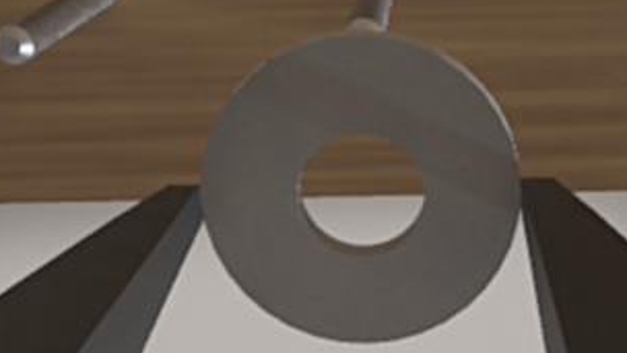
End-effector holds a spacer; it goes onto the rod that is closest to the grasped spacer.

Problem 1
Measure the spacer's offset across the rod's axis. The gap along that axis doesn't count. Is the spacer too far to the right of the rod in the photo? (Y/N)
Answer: Y
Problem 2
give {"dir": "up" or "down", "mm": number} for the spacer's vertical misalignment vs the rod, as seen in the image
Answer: {"dir": "down", "mm": 12}
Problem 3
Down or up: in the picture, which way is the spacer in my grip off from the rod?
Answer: down
